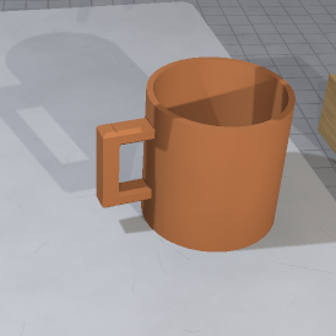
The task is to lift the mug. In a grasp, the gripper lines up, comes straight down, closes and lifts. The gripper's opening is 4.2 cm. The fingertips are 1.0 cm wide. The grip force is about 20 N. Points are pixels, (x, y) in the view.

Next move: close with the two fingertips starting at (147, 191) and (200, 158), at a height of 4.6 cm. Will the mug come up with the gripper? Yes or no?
Yes
